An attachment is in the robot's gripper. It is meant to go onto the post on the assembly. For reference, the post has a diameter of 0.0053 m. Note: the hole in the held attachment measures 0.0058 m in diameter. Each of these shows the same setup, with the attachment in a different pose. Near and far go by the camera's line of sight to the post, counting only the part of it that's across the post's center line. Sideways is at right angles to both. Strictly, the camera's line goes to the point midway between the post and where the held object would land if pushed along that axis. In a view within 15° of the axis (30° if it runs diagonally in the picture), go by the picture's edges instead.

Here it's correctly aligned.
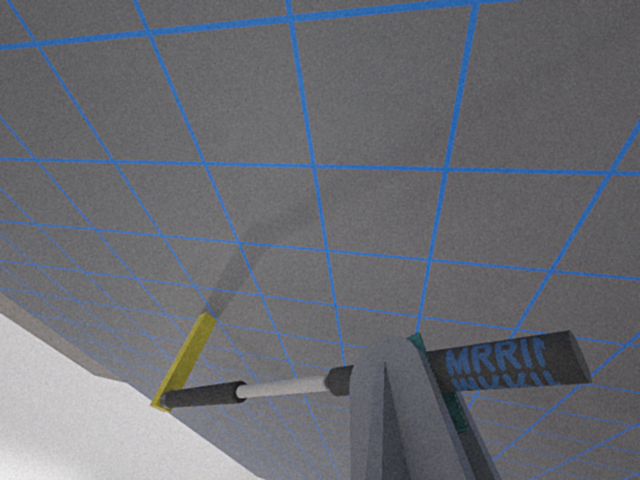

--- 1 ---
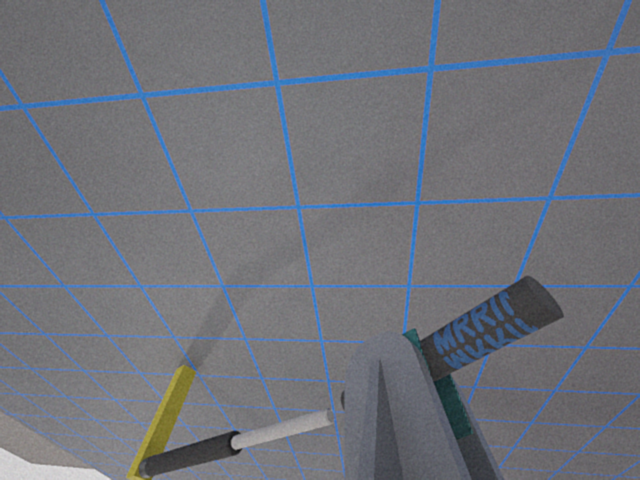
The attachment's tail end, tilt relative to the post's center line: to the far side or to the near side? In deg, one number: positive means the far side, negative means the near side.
-12

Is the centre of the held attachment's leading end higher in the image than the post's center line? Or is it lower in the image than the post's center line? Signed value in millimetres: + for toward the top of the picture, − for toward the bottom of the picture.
2

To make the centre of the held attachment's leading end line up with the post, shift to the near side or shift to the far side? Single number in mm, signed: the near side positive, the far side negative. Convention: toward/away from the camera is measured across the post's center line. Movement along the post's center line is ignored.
-1

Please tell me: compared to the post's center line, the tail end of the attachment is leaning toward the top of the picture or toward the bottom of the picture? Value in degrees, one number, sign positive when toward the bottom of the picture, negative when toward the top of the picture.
-8
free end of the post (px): [330, 415]

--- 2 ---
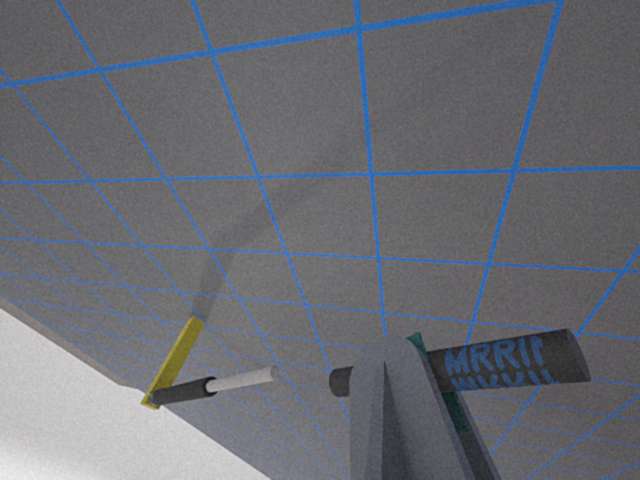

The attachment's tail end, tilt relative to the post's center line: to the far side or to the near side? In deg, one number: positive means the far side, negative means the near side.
2

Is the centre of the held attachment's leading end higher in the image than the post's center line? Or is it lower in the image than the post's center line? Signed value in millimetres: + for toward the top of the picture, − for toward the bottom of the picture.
-7

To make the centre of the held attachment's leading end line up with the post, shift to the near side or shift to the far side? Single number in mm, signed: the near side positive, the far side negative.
9

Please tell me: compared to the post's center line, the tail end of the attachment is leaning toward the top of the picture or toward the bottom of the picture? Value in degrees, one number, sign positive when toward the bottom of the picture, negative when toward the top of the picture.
1
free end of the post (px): [274, 372]

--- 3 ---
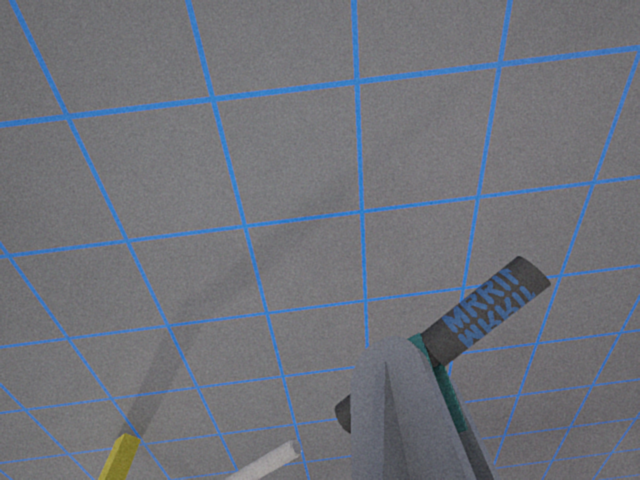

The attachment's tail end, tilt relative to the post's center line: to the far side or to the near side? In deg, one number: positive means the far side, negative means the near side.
5

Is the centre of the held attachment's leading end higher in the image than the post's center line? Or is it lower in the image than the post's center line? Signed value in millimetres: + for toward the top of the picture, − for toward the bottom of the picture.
0

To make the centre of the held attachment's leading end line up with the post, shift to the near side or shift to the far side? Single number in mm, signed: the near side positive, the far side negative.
2

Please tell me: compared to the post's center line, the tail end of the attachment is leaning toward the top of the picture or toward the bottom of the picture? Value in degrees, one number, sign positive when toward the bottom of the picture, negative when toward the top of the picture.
-7
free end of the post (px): [296, 446]

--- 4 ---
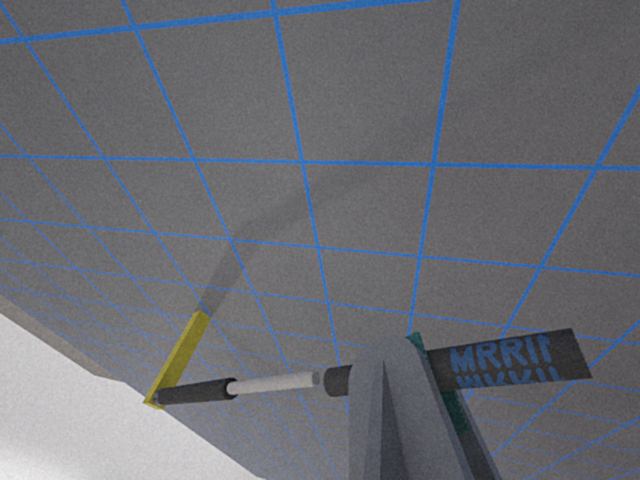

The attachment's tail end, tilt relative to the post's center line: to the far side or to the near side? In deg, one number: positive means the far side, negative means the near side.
6

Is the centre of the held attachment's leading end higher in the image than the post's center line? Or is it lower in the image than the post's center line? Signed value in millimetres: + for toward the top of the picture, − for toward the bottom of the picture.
-2

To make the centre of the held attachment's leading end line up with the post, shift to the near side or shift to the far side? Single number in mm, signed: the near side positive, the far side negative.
1

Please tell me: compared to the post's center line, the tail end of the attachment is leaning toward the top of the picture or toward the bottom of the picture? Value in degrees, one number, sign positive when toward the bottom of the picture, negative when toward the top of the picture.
0
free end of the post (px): [316, 378]

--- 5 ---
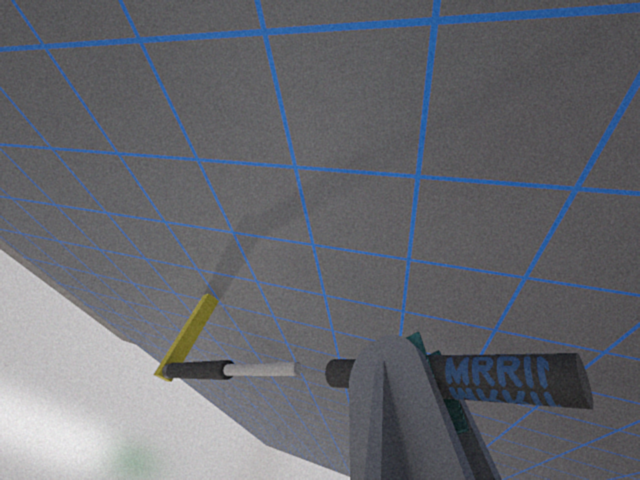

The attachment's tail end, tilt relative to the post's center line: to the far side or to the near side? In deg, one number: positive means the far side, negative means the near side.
2

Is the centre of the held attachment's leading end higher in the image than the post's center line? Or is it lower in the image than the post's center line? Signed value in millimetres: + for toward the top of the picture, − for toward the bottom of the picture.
-2

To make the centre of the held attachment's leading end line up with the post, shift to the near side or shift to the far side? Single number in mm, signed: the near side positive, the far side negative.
2

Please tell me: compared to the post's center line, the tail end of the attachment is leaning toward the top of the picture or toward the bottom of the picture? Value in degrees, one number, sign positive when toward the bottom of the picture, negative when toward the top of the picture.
1
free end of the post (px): [297, 368]

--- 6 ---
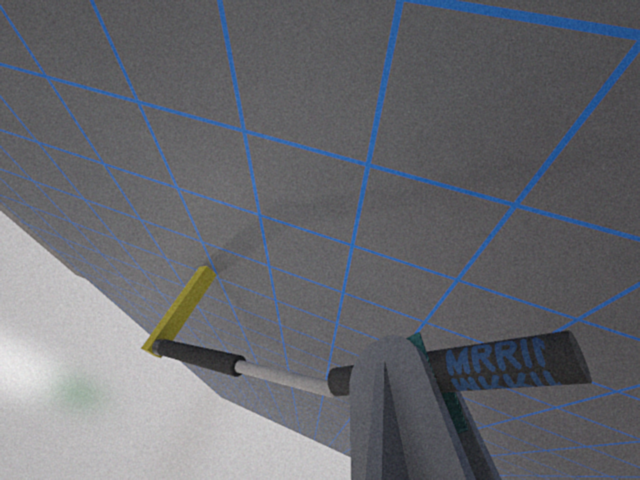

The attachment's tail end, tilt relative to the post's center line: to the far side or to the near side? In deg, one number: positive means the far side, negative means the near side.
-8

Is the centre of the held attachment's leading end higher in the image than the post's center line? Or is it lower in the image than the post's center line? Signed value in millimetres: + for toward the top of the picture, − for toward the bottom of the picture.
3

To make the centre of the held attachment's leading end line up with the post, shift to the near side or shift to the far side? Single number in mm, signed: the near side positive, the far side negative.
-3

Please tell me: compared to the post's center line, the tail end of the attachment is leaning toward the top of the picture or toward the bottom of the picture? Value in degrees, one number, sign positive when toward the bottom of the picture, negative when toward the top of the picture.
-13
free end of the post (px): [335, 390]

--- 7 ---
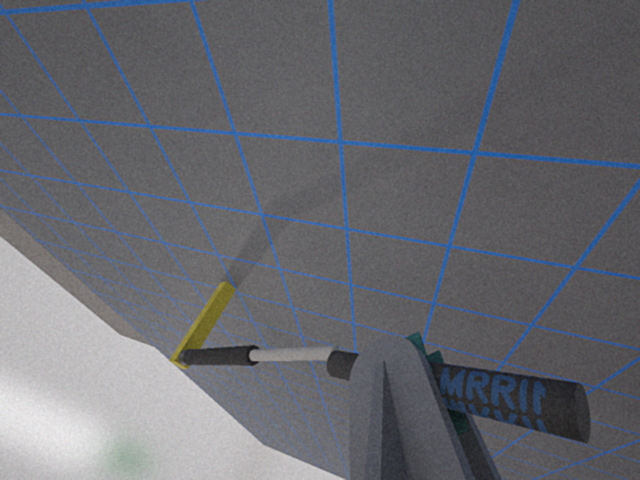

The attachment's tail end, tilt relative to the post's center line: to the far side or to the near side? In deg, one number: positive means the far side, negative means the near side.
-2

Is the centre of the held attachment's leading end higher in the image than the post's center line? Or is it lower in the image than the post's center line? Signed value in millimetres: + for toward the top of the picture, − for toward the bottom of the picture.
-4

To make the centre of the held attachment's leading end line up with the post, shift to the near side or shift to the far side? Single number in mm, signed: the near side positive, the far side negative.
-2

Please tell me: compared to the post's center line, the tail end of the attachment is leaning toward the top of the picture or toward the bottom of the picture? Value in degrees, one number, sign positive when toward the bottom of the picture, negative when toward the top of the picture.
7
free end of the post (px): [336, 352]
